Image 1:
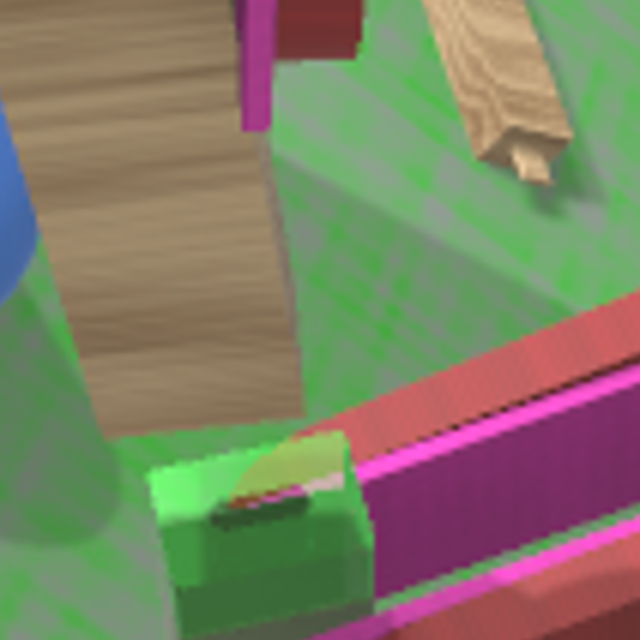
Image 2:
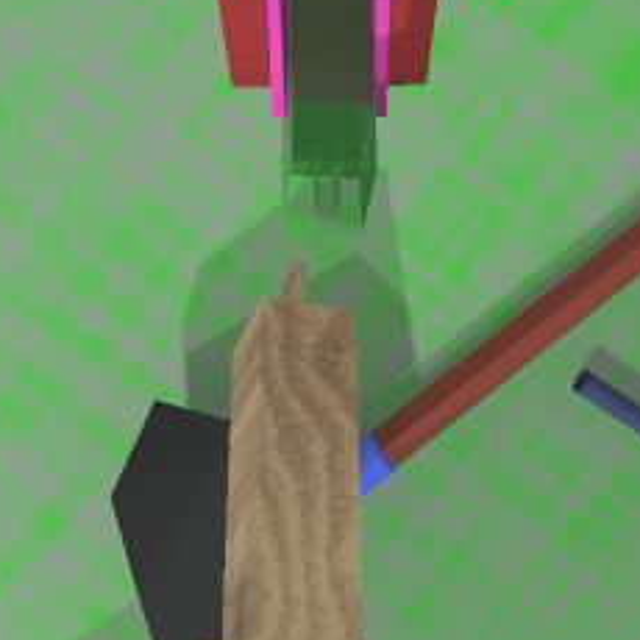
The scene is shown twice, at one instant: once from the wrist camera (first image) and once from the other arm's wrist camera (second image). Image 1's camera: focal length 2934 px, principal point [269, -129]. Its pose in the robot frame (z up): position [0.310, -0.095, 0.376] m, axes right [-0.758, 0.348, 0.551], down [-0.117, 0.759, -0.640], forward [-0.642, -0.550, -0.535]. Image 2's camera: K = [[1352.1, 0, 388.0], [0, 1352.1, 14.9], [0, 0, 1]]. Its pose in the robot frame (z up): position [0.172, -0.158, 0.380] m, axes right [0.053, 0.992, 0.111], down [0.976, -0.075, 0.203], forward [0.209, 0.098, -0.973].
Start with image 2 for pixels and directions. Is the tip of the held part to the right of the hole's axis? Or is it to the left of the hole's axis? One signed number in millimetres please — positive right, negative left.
-2.8
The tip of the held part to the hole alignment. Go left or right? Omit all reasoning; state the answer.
right
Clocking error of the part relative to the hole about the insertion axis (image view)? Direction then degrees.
CW 9 deg
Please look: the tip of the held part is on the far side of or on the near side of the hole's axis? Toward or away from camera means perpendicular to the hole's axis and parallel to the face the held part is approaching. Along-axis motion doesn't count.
far side
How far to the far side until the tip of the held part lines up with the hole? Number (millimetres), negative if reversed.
-1.5
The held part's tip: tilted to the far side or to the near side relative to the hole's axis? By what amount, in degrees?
5° to the near side
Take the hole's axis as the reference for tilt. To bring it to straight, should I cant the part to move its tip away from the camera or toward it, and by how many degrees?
Tip away from the camera, 5°
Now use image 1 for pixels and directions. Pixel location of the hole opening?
[260, 508]
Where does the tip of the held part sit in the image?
[211, 411]
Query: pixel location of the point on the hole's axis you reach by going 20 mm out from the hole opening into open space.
[250, 302]
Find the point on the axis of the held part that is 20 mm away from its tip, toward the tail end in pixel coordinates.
[161, 197]
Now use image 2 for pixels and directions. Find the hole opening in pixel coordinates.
[328, 199]
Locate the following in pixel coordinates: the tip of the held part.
[293, 274]
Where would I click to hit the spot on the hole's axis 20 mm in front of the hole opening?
[331, 428]
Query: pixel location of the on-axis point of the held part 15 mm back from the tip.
[291, 460]
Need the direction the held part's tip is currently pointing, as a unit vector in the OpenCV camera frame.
[-0.03, -0.79, 0.61]
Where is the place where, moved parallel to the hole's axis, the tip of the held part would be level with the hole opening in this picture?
[293, 210]
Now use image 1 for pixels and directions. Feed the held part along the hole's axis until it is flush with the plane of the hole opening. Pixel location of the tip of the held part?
[216, 470]
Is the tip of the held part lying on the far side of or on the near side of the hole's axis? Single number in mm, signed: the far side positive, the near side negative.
+2.3
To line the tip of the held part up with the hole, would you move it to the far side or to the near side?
near side
